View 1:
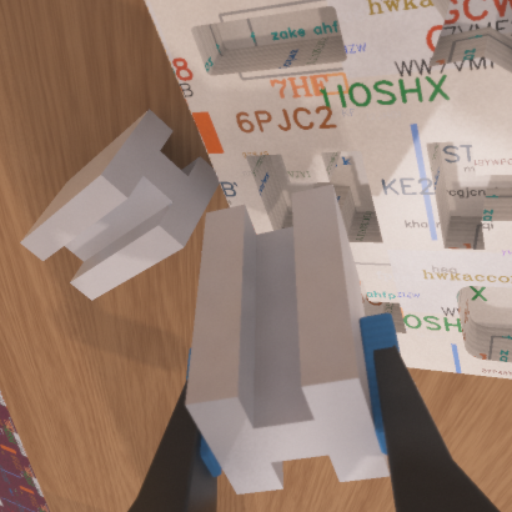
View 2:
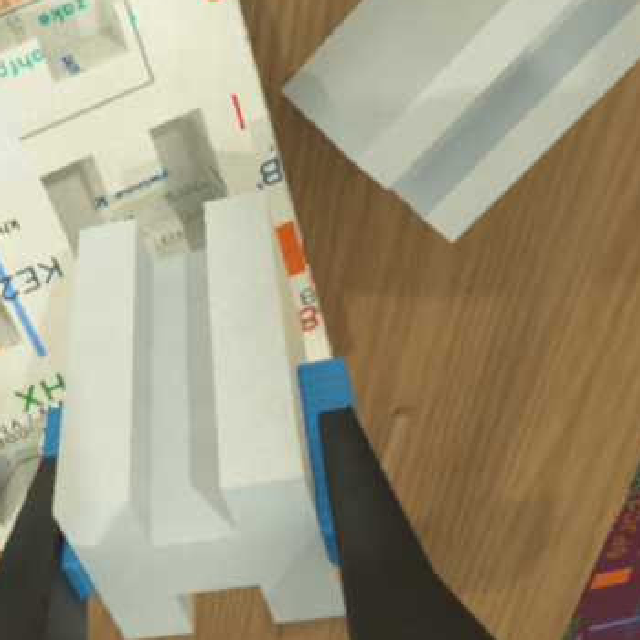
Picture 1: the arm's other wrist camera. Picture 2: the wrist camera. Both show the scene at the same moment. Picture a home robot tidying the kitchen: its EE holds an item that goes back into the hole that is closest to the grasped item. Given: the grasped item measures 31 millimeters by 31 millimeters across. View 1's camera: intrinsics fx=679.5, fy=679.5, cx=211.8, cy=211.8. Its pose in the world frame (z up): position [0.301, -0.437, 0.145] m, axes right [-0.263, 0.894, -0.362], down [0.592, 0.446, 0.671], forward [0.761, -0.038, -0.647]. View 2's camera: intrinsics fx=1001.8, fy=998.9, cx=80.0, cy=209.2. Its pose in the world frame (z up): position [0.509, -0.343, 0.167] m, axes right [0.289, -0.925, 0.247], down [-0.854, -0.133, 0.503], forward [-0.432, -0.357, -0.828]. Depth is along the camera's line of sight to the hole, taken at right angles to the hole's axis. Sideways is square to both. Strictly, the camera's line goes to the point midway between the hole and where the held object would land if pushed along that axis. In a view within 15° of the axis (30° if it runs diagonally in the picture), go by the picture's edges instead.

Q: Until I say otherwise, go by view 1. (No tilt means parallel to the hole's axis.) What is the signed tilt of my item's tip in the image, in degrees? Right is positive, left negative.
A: -16°

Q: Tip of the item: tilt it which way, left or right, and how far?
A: 16° to the right

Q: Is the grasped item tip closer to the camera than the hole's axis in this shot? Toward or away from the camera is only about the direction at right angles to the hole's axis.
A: yes

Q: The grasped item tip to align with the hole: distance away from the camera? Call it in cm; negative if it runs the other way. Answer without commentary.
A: 0.16

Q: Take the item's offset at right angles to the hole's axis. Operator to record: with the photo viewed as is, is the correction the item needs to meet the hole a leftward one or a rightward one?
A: Rightward

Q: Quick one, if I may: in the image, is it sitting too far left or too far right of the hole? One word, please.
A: left

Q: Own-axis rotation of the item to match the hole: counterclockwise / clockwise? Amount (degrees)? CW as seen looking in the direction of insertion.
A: 0°

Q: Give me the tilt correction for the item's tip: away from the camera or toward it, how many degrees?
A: Toward the camera, 11°

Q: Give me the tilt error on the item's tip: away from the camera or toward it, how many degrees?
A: Away from the camera, 11°
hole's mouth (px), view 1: [315, 199]
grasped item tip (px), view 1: [284, 246]
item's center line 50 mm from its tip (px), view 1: [290, 418]
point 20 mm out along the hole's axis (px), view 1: [294, 252]
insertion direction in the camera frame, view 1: [0.36, -0.67, 0.65]
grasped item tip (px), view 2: [194, 278]
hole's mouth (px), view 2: [145, 208]
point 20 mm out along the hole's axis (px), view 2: [180, 267]
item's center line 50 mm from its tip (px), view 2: [204, 532]
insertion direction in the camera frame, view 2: [-0.25, -0.50, 0.83]
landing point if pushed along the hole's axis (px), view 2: [156, 216]
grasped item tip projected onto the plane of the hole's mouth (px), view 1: [307, 192]

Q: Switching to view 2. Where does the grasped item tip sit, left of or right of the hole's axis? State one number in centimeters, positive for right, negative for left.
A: 0.10

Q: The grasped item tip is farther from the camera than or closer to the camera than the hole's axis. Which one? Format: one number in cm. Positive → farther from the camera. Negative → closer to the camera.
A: 0.29

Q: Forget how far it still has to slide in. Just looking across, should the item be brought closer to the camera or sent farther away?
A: closer
